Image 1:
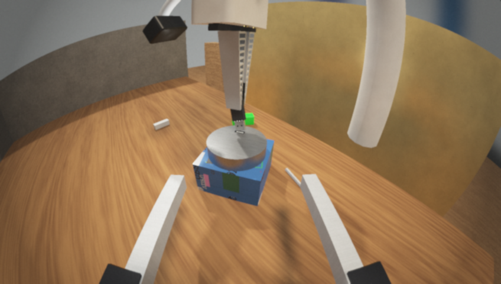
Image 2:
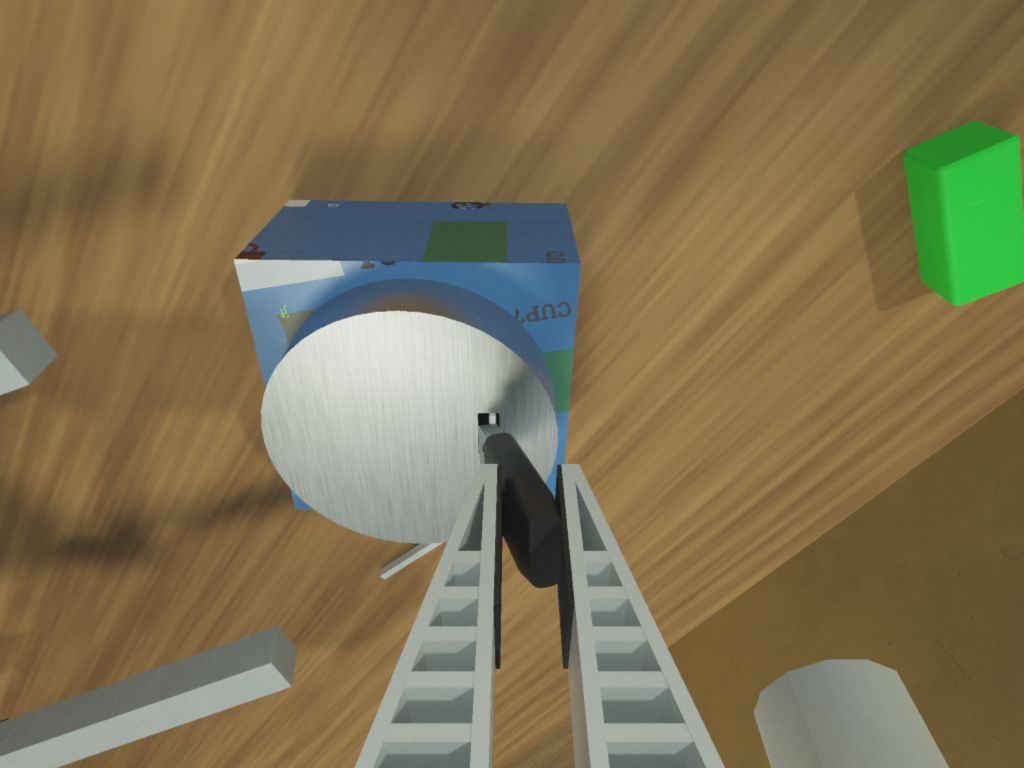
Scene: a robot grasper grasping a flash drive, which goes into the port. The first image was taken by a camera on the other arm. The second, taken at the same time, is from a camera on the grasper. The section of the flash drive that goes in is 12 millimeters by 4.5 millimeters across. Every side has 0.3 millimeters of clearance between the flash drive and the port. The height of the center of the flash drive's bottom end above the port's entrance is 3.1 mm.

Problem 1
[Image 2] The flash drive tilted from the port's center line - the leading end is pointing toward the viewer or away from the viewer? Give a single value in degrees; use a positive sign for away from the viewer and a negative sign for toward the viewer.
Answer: 17
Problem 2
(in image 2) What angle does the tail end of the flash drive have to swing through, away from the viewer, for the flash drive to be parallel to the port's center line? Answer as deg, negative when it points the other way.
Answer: 17
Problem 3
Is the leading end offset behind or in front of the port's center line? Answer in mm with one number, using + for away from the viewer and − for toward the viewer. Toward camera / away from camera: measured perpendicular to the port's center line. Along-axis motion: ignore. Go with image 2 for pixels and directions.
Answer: 2
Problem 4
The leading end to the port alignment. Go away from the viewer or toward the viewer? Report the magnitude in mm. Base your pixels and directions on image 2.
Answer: 2 mm toward
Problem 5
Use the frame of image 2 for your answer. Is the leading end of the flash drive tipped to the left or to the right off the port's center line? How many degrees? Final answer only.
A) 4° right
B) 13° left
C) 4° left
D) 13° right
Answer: B
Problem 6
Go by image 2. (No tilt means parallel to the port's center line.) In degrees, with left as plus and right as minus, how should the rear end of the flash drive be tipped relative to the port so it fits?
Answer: +13°
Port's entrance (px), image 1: (239, 131)
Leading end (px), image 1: (241, 129)
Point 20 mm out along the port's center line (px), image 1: (239, 117)
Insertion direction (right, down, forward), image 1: [-0.03, 0.83, 0.56]
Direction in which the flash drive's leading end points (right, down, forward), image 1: [0.16, 0.95, 0.26]
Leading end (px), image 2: (488, 448)
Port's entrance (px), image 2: (488, 434)
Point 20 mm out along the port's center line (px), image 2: (485, 493)
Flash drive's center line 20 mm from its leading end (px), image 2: (509, 486)
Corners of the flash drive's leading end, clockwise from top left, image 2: (477, 425), (496, 422), (498, 470), (480, 472)
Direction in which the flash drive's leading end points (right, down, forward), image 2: [-0.25, -0.29, 0.92]
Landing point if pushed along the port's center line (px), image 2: (488, 439)
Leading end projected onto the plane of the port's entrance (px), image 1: (241, 132)
